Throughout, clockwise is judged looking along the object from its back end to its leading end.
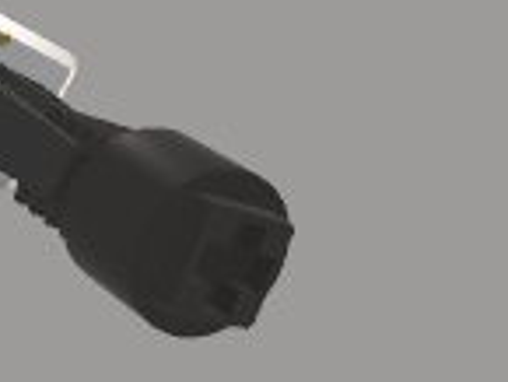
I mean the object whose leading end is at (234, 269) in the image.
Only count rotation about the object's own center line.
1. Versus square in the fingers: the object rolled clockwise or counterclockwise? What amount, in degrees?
clockwise, 8.2 degrees
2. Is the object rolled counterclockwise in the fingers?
no
